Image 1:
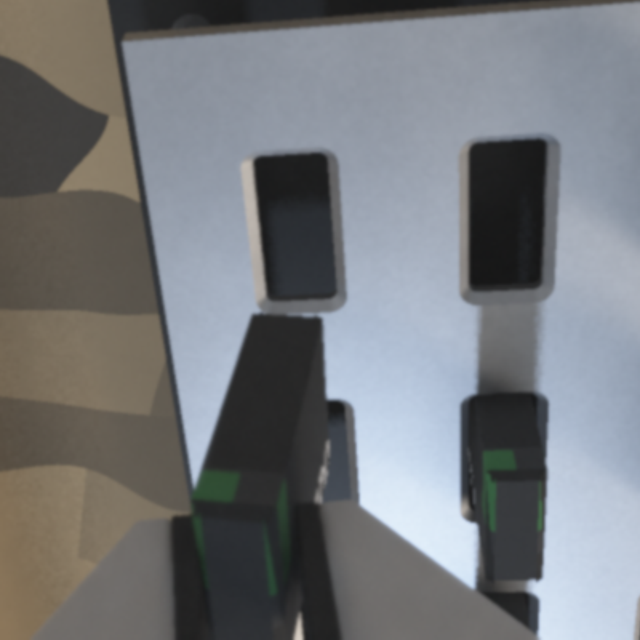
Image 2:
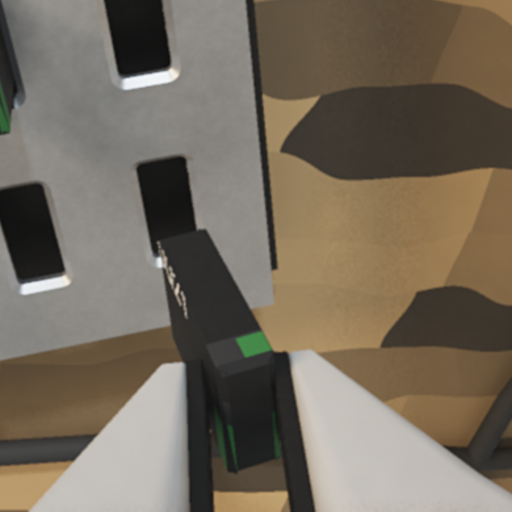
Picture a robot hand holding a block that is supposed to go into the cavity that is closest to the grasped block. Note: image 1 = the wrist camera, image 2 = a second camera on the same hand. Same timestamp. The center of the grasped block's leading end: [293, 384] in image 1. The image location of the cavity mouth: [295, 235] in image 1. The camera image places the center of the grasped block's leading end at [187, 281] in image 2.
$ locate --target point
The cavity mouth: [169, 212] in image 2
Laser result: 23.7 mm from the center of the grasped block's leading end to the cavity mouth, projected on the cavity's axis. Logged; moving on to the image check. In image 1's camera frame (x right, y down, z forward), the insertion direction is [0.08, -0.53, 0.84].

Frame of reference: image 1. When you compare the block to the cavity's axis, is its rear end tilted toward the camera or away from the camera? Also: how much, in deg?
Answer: 0°
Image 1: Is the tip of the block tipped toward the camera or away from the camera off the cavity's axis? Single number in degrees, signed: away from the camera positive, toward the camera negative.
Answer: 0
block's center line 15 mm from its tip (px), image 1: [267, 485]
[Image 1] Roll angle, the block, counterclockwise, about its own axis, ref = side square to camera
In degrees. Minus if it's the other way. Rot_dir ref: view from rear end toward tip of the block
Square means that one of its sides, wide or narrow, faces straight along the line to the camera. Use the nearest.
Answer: 14
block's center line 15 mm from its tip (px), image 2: [218, 348]
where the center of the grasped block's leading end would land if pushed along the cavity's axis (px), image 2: [166, 196]
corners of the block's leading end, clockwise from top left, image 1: [257, 311], [320, 314], [326, 453], [268, 448]
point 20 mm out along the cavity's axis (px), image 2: [186, 283]
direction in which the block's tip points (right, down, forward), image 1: [0.21, -0.53, 0.82]
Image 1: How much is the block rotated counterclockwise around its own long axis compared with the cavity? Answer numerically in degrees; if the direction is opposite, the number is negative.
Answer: -1
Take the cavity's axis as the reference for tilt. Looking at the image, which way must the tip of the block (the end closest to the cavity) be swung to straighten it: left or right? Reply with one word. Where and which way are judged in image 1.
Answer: left
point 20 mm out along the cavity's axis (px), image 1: [291, 335]
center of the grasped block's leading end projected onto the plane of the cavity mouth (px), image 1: [297, 259]
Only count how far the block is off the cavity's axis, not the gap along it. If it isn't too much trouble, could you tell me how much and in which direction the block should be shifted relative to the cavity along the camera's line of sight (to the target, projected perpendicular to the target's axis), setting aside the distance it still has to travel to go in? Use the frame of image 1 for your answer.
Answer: 3.4 mm toward the camera
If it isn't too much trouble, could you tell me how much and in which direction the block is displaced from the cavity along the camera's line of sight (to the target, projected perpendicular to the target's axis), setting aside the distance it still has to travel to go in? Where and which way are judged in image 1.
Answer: 3.4 mm away from the camera
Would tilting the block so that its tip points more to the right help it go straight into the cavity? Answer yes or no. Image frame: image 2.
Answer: yes
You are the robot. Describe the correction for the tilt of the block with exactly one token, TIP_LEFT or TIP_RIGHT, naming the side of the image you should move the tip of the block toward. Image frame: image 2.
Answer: TIP_RIGHT
